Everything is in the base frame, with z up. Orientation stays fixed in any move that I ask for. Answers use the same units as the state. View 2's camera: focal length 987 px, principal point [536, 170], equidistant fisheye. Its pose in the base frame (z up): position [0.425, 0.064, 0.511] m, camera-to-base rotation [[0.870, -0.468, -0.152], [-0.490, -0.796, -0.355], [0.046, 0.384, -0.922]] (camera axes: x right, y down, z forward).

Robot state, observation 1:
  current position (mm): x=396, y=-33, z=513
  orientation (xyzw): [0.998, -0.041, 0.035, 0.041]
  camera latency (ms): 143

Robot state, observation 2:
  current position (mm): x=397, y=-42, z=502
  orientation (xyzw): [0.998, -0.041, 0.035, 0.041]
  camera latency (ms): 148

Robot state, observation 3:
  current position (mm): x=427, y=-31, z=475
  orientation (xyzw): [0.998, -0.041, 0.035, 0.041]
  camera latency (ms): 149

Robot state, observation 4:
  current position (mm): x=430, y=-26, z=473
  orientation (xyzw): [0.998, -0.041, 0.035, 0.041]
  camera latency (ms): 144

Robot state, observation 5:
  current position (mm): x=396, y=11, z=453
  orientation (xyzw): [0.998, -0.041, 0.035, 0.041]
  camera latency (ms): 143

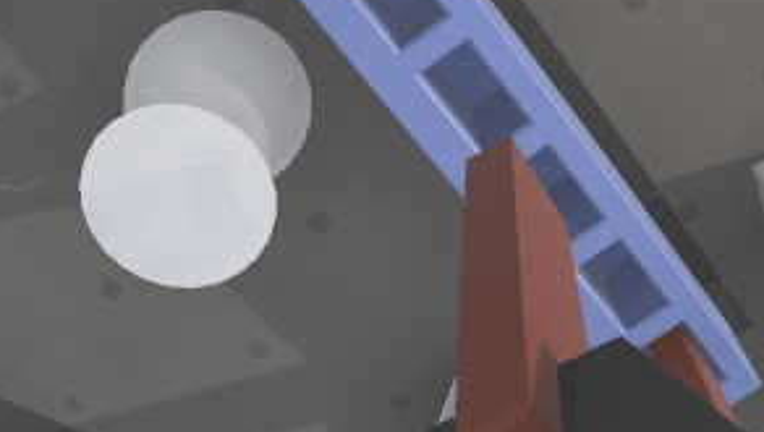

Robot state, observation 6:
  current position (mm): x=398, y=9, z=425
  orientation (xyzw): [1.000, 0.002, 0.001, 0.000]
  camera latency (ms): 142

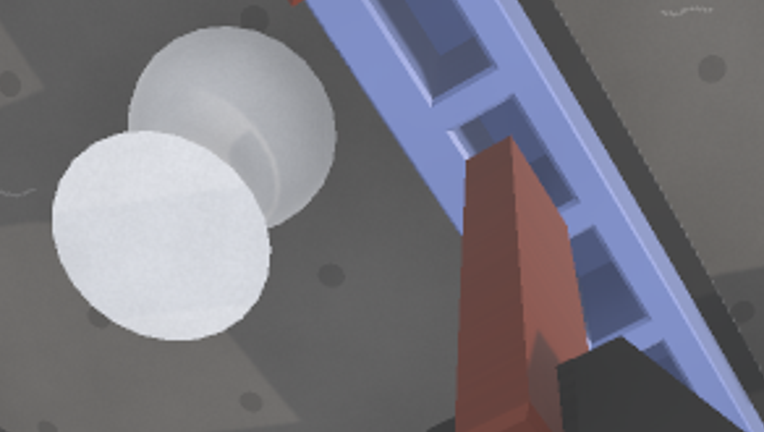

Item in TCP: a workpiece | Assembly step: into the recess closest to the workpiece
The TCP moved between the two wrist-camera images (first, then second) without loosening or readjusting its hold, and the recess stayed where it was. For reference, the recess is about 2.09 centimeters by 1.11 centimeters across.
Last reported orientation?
[1.000, 0.002, 0.001, 0.000]
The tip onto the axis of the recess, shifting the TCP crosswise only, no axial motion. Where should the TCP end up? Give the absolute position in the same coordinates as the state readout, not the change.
x=398, y=9, z=425
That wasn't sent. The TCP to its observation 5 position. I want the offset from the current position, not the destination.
x=-2, y=2, z=28
